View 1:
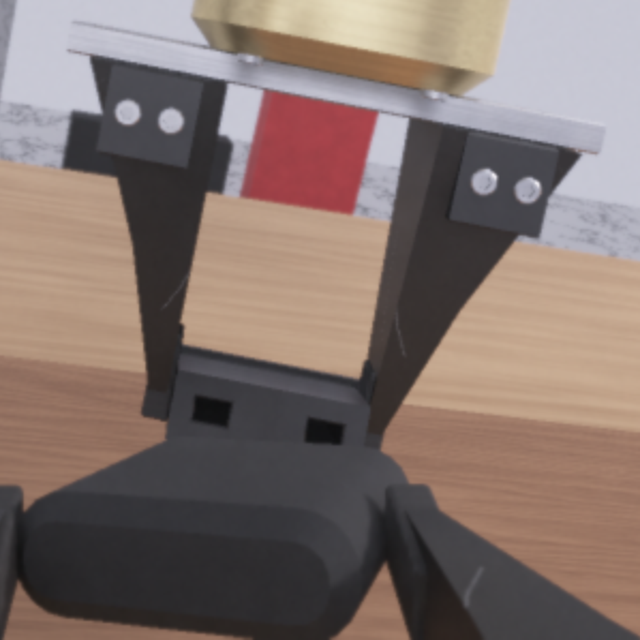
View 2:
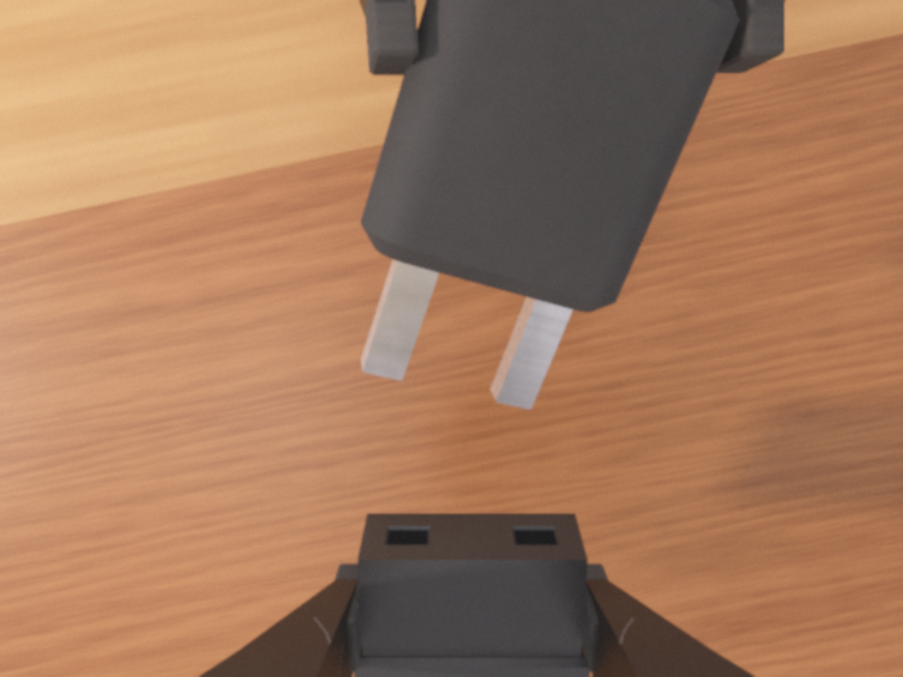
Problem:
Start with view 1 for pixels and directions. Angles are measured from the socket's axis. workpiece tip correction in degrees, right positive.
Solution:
-19
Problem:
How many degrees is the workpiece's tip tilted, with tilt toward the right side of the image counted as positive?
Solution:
19°
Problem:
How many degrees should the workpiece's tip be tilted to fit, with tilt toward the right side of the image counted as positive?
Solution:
-19°
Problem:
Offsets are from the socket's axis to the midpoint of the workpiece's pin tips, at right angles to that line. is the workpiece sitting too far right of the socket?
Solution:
yes
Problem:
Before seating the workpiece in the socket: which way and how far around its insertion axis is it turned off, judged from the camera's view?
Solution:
counterclockwise 12°
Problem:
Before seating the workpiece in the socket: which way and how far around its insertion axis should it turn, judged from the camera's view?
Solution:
clockwise 12°
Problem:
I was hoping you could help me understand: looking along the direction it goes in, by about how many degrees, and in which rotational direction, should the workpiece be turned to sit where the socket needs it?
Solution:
12° clockwise
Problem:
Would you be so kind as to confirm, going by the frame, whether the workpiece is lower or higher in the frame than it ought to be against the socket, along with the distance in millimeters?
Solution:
Lower, 1 mm
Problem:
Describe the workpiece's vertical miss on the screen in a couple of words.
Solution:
Too far down
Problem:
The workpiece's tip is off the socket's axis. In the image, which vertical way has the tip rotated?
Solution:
Down
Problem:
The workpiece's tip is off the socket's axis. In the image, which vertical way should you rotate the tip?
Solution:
Up
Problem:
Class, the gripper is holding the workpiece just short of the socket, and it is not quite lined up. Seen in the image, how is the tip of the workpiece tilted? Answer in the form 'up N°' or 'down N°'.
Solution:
down 4°
